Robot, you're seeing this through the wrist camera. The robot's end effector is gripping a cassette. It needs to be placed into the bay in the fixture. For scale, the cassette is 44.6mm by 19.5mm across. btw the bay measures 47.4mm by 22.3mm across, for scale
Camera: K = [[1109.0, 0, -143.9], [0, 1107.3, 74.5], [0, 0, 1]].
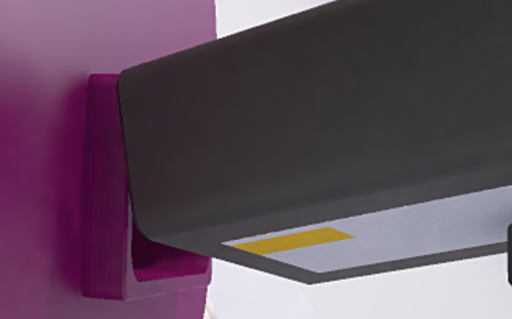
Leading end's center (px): (219, 186)
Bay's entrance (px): (177, 193)
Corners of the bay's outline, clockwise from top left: (135, 91), (213, 127), (209, 273), (130, 283)
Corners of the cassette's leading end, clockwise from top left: (114, 73), (284, 151), (308, 281), (134, 231)
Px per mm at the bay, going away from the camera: 1.6
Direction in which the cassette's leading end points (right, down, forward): [-0.71, 0.28, 0.64]
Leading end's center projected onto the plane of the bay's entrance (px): (152, 183)
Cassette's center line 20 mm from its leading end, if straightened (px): (404, 194)
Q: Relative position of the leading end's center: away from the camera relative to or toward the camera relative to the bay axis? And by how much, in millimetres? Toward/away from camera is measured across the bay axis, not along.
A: Toward, 14.1 mm
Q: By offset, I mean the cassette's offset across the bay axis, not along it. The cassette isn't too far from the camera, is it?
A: No, it isn't.
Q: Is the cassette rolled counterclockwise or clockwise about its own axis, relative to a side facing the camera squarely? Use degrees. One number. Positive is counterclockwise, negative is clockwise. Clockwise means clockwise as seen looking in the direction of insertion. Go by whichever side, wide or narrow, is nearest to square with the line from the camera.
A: -16
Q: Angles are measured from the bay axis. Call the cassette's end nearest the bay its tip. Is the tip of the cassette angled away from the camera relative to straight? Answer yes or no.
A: yes
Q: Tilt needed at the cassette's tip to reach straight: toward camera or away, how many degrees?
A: Toward, 15°
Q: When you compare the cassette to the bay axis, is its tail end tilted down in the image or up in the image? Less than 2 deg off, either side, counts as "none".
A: Up
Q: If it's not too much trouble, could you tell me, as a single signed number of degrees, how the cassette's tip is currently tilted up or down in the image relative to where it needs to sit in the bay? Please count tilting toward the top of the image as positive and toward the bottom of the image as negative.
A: -15°
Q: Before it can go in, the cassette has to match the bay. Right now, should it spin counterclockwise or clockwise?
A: counterclockwise
